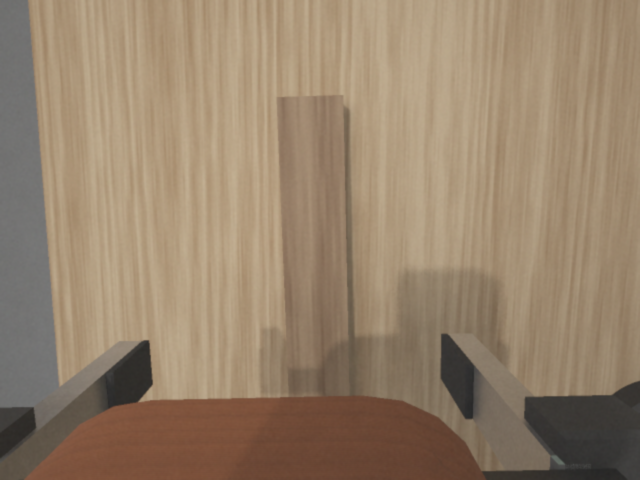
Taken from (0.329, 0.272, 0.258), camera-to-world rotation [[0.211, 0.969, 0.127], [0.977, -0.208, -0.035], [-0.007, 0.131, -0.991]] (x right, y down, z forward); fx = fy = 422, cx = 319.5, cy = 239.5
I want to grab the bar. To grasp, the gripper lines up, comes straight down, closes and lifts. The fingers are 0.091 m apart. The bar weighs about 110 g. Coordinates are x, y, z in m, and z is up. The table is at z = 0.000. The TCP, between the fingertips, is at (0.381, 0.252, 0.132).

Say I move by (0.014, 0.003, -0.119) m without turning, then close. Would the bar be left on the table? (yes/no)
no

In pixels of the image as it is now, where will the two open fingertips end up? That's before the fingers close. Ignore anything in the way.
(242, 299) and (394, 295)

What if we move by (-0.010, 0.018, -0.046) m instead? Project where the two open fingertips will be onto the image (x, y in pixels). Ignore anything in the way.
(231, 285) and (448, 280)

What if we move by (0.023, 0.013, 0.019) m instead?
(192, 459) and (522, 452)

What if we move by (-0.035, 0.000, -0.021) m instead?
(150, 245) and (406, 238)

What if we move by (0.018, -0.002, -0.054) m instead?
(205, 349) and (408, 345)

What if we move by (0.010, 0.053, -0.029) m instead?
(322, 325) and (561, 320)

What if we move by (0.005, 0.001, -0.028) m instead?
(186, 342) and (425, 337)
